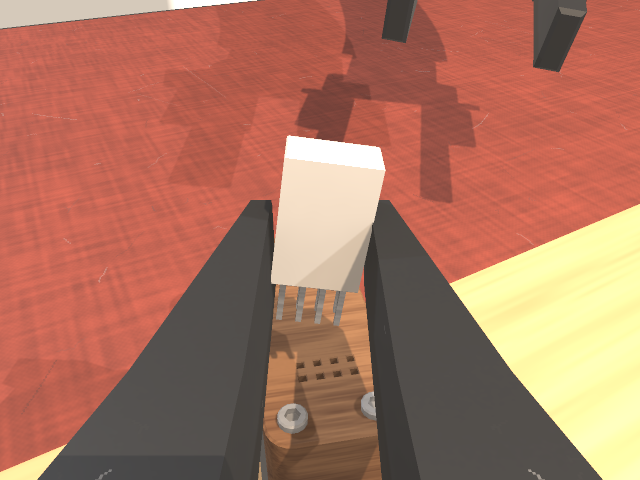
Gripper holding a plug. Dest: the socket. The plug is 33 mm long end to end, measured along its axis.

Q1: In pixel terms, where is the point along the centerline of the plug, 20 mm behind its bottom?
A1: [322, 222]
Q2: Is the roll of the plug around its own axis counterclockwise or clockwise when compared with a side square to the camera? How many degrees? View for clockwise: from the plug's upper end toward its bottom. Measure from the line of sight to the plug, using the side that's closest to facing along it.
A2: 5° counterclockwise
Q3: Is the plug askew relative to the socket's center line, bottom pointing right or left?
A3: Left
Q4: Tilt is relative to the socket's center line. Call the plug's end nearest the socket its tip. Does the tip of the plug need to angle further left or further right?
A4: Further right
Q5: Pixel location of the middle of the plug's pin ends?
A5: [307, 314]
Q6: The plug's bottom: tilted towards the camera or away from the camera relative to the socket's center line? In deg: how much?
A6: 2° towards
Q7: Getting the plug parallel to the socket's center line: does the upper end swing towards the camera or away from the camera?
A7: Towards
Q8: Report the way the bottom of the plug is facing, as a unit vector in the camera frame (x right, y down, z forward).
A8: [-0.14, 0.83, 0.54]
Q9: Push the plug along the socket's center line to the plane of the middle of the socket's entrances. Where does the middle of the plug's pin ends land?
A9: [308, 371]
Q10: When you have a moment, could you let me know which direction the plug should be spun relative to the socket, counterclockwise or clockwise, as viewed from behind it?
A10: Counterclockwise
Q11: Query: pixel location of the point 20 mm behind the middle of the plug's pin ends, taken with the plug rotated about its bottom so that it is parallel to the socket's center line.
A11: [306, 224]
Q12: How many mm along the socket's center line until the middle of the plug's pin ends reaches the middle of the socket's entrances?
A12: 16 mm
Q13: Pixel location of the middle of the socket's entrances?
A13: [327, 367]
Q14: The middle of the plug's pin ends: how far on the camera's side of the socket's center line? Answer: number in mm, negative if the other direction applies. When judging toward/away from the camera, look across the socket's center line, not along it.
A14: 1
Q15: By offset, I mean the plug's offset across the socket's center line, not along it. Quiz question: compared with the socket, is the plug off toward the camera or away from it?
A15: Toward it
